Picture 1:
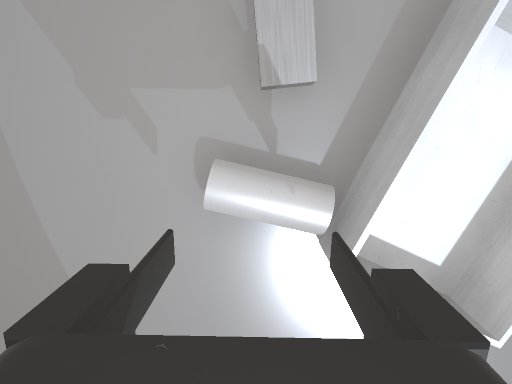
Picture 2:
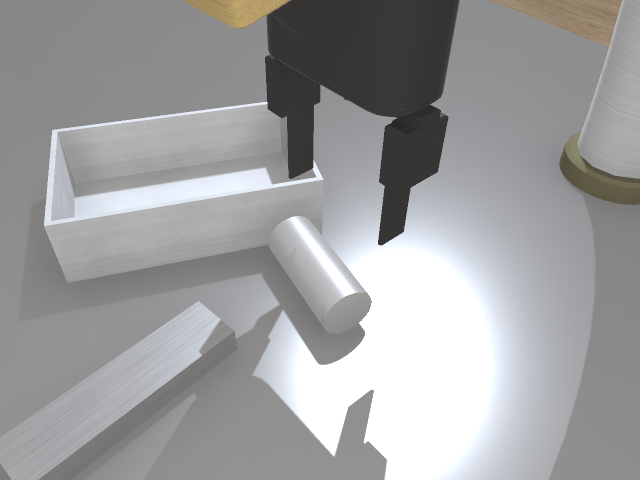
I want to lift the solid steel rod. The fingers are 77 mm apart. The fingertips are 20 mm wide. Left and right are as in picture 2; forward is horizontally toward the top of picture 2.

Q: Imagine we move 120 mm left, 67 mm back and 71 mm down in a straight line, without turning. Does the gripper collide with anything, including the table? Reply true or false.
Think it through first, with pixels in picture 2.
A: Path of the gripper's tip: (343, 203) to (142, 362)
Height above the table: 77 mm to 6 mm
Nothing is in the way.
Answer: false
